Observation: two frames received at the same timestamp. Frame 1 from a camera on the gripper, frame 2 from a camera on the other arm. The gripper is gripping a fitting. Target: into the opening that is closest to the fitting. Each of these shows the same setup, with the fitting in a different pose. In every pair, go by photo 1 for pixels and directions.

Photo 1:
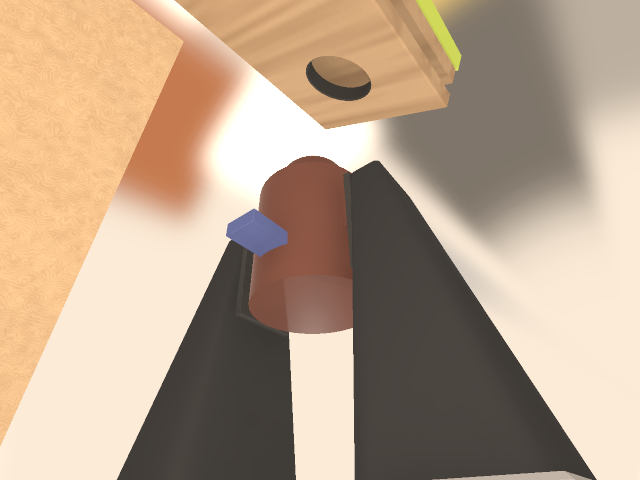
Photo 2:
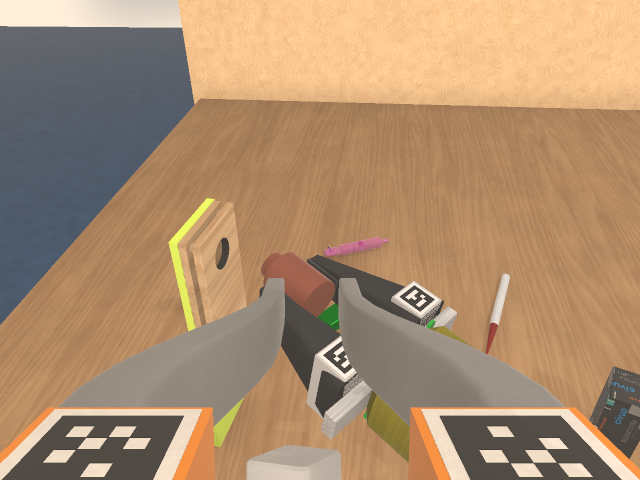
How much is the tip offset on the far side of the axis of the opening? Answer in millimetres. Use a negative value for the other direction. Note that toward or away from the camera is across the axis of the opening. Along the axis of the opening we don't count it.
-2
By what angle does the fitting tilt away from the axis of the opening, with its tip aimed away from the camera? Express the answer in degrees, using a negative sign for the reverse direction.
27.7
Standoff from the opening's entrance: 29 mm

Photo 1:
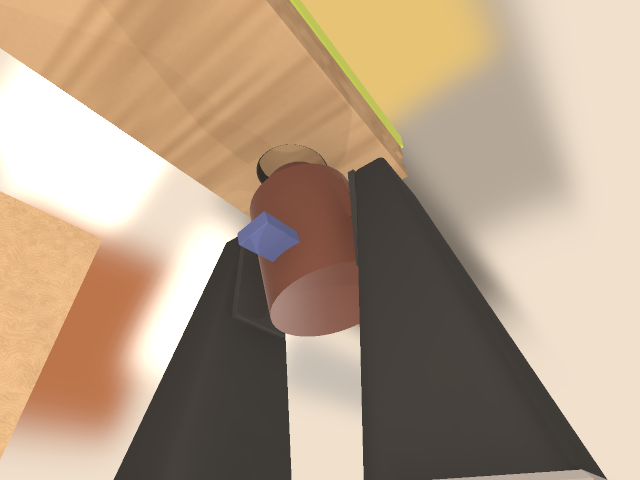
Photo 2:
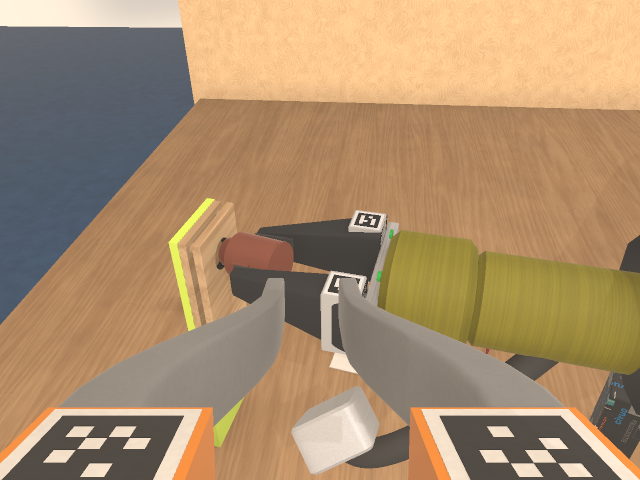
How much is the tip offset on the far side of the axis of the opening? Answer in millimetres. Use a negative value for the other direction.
2
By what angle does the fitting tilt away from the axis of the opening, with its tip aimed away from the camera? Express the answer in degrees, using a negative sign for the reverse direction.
5.5
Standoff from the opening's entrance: 3 mm

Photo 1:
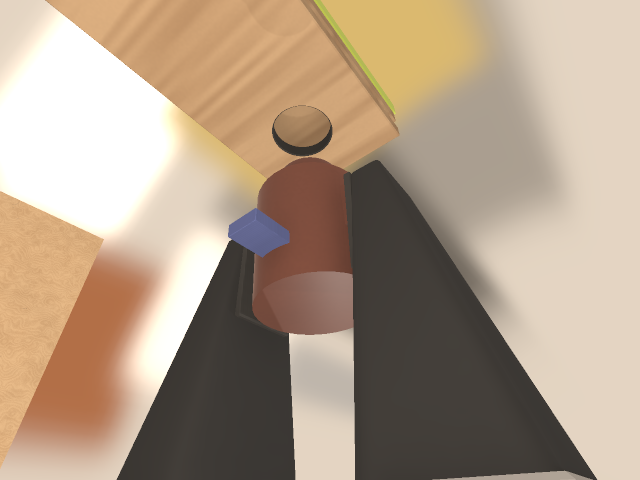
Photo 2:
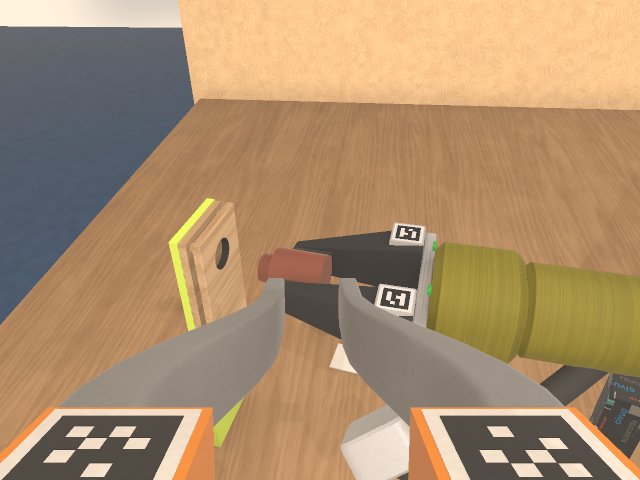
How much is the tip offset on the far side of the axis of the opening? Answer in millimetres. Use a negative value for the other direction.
-4
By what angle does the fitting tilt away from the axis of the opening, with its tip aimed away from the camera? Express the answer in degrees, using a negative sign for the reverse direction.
0.8
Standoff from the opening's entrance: 24 mm
